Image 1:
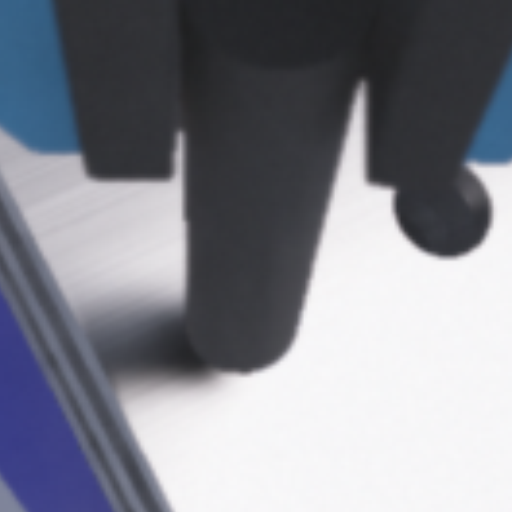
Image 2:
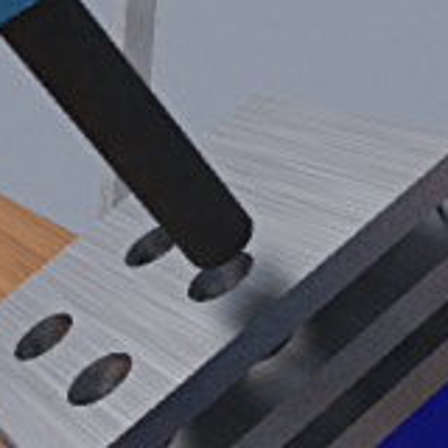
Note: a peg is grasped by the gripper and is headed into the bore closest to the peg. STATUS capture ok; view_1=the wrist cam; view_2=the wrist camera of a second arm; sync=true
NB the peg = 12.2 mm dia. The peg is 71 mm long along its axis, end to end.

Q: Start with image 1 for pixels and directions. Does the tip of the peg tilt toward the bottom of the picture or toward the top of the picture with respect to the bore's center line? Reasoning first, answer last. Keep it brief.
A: Tip at (243, 319)
50 mm back along its center line: (264, 124)
If it were straight, that would be at (398, 153)
The difference has a component of 25.3 px toward the top of the picture
At about 12.95 px/mm, that's 25.3 / 12.95 = 2.0 mm
Its tail end leans asin(2.0 / 50) = 2° that way, so its tip points toward the bottom of the picture
Final answer: down
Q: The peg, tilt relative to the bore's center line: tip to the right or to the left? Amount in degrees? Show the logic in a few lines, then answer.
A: Tip at (243, 319)
50 mm back along its center line: (264, 124)
If it were straight, that would be at (398, 153)
The difference has a component of 129.2 px to the left
At about 13.23 px/mm, that's 129.2 / 13.23 = 9.8 mm
Its tail end leans asin(9.8 / 50) = 11° that way, so its tip points to the right
Final answer: 11 deg right
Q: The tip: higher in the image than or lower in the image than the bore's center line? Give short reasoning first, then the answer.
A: Tip at (243, 319), bore at (247, 301)
Gap along the axis ≈ 6.9 mm
Pushed straight in, it lands at (229, 334)
Its miss has a component of 34.2 px toward the bottom of the picture
Scale that way ≈ 8.79 px/mm
Offset = 34.2 / 8.79 = 3.9 mm
Final answer: lower
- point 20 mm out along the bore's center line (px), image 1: (294, 249)
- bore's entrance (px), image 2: (220, 276)
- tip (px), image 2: (220, 240)
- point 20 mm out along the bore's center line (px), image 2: (157, 183)
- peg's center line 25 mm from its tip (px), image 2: (137, 136)
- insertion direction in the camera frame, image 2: [0.54, 0.77, 0.35]
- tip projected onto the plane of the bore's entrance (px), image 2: (241, 272)
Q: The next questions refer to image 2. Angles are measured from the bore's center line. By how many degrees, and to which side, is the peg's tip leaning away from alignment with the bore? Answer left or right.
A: 5 degrees, right
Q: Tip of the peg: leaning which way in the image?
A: Right
